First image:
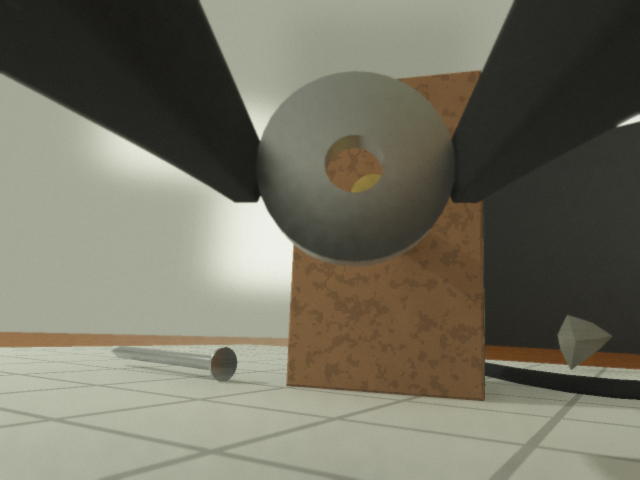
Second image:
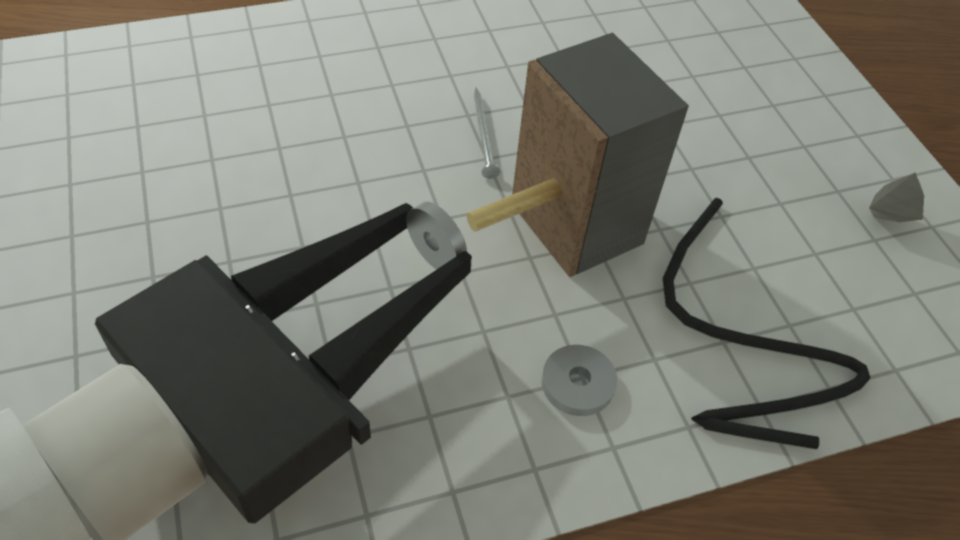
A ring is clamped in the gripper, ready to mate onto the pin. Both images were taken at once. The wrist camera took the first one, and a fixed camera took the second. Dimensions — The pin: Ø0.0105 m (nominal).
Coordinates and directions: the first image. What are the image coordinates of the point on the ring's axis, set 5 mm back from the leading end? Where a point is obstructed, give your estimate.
(354, 167)

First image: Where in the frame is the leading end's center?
(354, 174)

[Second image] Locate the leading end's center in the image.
(442, 234)

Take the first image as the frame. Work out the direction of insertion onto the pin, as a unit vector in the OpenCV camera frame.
[0.30, 0.17, 0.94]

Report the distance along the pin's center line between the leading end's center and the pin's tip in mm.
17.1 mm

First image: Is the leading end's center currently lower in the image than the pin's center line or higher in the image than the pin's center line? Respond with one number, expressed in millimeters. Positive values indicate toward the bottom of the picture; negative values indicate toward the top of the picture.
-0.1

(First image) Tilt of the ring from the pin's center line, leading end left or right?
Left

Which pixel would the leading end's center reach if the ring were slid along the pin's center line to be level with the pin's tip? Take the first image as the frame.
(371, 195)

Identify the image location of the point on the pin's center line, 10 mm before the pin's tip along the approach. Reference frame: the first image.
(362, 184)

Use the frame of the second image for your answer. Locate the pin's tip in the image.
(471, 222)

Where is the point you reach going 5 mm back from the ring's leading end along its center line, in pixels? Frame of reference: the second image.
(434, 239)

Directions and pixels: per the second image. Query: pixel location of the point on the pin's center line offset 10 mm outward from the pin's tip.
(454, 229)

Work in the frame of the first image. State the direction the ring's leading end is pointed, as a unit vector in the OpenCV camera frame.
[0.06, 0.18, 0.98]

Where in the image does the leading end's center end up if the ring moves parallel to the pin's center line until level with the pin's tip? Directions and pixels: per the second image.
(471, 222)

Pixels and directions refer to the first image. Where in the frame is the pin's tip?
(371, 195)
